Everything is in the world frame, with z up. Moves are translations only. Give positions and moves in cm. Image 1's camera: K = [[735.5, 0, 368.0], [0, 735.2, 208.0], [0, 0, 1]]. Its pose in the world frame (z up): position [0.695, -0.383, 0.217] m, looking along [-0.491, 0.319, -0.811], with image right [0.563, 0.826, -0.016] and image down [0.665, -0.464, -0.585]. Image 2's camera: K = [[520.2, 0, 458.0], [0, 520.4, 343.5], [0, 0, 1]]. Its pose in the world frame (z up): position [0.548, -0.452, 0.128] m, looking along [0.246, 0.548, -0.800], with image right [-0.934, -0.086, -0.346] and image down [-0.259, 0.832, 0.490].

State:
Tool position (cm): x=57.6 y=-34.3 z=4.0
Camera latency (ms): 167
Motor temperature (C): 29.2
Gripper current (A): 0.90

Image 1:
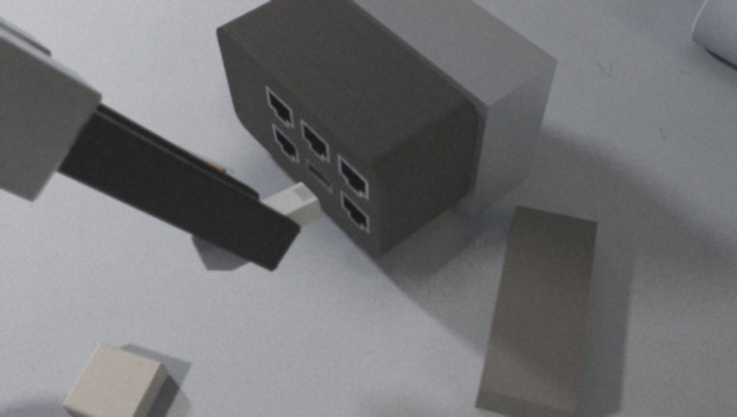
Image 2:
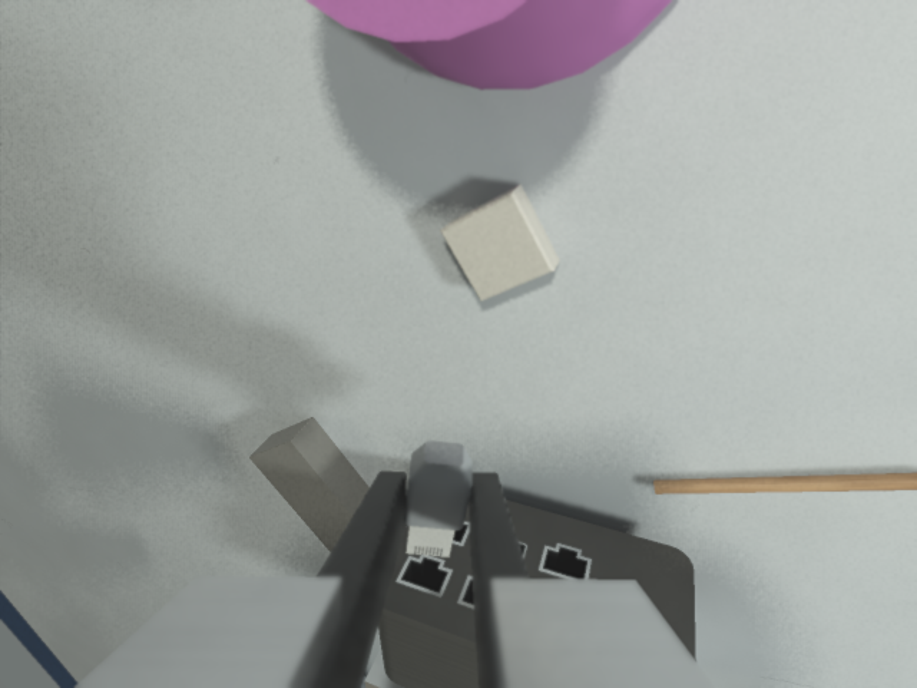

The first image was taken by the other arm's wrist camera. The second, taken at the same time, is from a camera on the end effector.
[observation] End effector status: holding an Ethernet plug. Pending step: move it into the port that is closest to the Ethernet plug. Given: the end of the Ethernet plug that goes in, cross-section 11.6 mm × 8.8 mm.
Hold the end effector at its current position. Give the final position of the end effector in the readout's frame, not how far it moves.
x=57.6 y=-34.3 z=4.0
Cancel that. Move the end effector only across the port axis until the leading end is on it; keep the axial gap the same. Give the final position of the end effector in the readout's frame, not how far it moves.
x=57.8 y=-34.3 z=4.0
